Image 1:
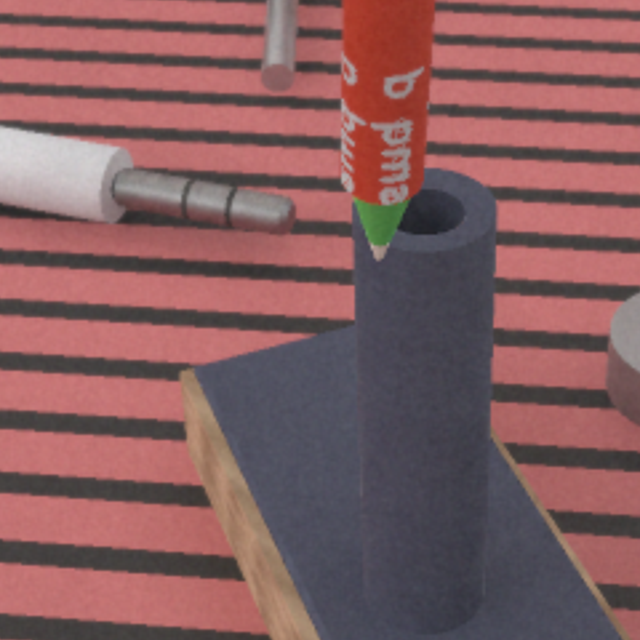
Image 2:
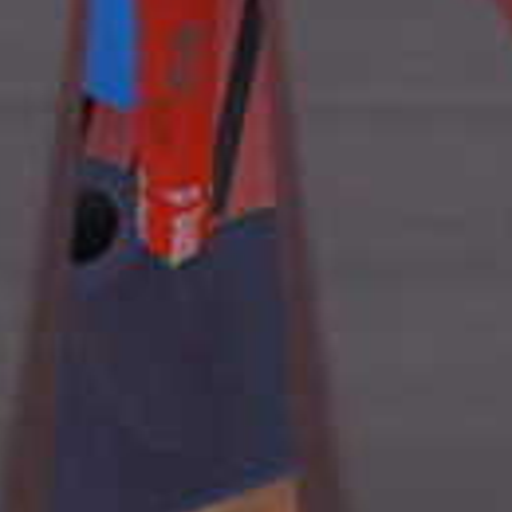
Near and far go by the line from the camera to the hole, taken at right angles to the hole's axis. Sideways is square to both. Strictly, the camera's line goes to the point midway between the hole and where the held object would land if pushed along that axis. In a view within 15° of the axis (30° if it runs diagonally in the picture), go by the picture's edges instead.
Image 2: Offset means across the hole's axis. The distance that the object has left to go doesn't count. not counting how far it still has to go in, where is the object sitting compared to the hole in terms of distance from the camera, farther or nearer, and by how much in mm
nearer, 10 mm
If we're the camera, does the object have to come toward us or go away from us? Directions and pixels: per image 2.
away from us
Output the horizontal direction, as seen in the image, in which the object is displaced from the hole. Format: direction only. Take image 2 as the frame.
right
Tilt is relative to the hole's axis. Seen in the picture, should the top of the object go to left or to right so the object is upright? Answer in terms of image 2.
left
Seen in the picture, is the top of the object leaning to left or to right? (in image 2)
right
